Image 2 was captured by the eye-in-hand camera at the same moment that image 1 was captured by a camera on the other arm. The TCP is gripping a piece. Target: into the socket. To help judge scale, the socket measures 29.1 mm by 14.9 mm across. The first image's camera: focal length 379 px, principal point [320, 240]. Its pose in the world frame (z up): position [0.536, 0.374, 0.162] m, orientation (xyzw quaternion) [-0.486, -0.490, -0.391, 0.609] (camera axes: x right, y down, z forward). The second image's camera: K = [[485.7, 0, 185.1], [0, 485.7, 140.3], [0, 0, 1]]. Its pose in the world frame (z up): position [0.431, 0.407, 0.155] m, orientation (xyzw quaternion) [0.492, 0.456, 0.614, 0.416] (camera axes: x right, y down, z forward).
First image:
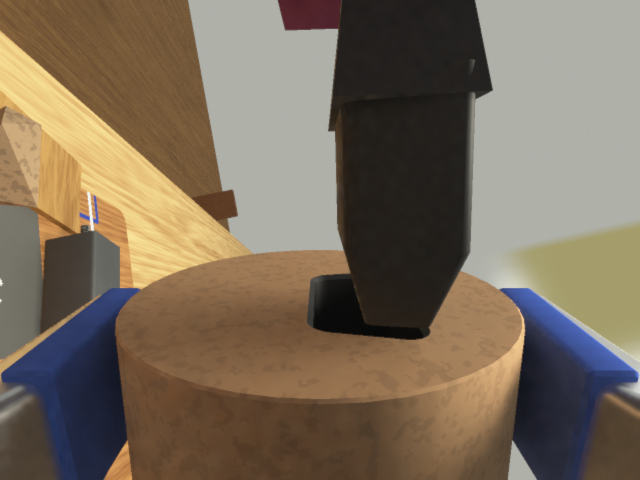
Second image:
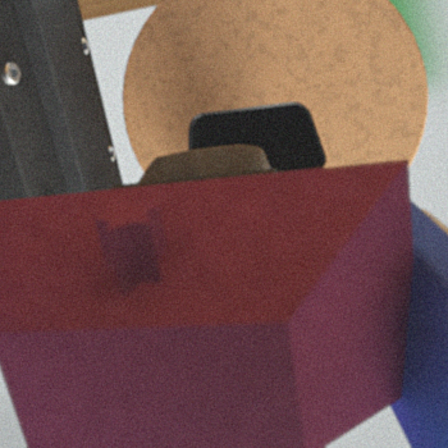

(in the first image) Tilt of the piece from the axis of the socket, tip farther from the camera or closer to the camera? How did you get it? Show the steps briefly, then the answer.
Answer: Tip at [388, 306]
30 mm back along its center line: [387, 85]
If it were straight, that would be at [396, 83]
The difference has a component of 1.6 px farther from the camera
At about 1.6 px/mm, that's 1.6 / 1.6 = 1.0 mm
Its tail end leans asin(1.0 / 30) = 2° that way, so its tip points closer to the camera
Answer: closer

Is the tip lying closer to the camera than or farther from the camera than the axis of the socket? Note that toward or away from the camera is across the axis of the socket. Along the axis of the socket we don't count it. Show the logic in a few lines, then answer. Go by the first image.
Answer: The first image: tip at [388, 306], socket at [358, 297]
The second image: tip at [215, 164], socket at [251, 143]
Let g be the gap along the axis, d the offset away from the first image's camera, and s the offset to the right in the first image
s ≈ 4.5 mm
In the first image it looks -1.0 mm out along the axis: 0.94 g + 0.34 d - 0.01 s = -1.0
In the second image it looks -6.8 mm across the axis (right is positive): 0.98 d + 0.19 s = -6.8
Solving: g = 1.8 mm, d = -7.8 mm
Answer: closer

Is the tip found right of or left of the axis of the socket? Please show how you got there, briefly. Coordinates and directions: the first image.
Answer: Tip at [388, 306], socket at [358, 297]
Gap along the axis ≈ 1.8 mm
Pushed straight in, it lands at [387, 317]
Its miss has a component of 29.3 px right
Scale that way ≈ 6.52 px/mm
Offset = 29.3 / 6.52 = 4.5 mm
Answer: right

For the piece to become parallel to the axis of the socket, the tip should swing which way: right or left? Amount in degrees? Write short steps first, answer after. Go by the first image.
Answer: Tip at [388, 306]
30 mm back along its center line: [387, 85]
If it were straight, that would be at [396, 83]
The difference has a component of 8.7 px left
At about 7.88 px/mm, that's 8.7 / 7.88 = 1.1 mm
Its tail end leans asin(1.1 / 30) = 2° that way, so its tip points right
Answer: 2° left
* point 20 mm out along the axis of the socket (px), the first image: [361, 175]
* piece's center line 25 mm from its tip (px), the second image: [199, 215]
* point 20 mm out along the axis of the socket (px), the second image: [243, 182]
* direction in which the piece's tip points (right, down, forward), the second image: [0.17, -0.31, 0.94]
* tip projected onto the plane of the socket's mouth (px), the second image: [216, 161]
